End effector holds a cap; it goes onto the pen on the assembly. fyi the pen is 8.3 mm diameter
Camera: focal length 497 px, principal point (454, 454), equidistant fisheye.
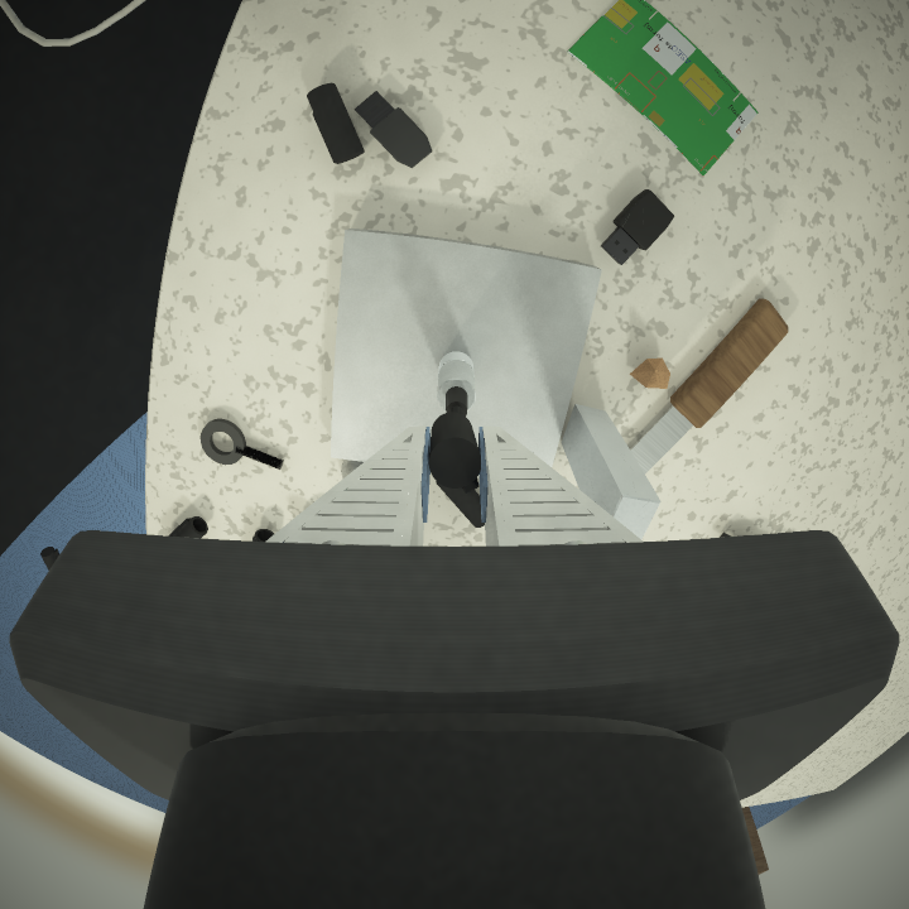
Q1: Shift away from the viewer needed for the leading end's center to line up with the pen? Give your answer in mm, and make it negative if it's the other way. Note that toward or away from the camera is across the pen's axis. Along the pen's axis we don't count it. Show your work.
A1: Leading end at (452, 432), pen at (456, 422)
Gap along the axis ≈ 14.5 mm
Pushed straight on, it lands at (452, 412)
Its miss has a component of 9.8 px toward the viewer
Scale that way ≈ 2.75 px/mm
Offset = 9.8 / 2.75 = 3.6 mm
So: 3.6
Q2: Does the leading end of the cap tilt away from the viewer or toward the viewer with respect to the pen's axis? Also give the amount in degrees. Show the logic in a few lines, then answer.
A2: Leading end at (452, 432)
30 mm back along its center line: (455, 459)
If it were straight, that would be at (451, 486)
The difference has a component of 25.0 px toward the viewer
At about 3.46 px/mm, that's 25.0 / 3.46 = 7.2 mm
Its back end leans asin(7.2 / 30) = 14° that way, so its leading end points away from the viewer
So: away, 14°
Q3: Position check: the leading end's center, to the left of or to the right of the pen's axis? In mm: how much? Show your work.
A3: Leading end at (452, 432), pen at (456, 422)
Gap along the axis ≈ 14.5 mm
Pushed straight on, it lands at (452, 412)
Its miss has a component of 4.5 px to the left
Scale that way ≈ 3.04 px/mm
Offset = 4.5 / 3.04 = 1.5 mm
So: left, 1.5 mm
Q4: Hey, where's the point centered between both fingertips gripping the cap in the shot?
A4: (454, 444)
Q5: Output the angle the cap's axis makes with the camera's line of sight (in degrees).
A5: 13°
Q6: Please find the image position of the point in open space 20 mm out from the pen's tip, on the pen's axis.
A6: (457, 451)
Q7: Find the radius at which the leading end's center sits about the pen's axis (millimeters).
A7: 3.8 mm
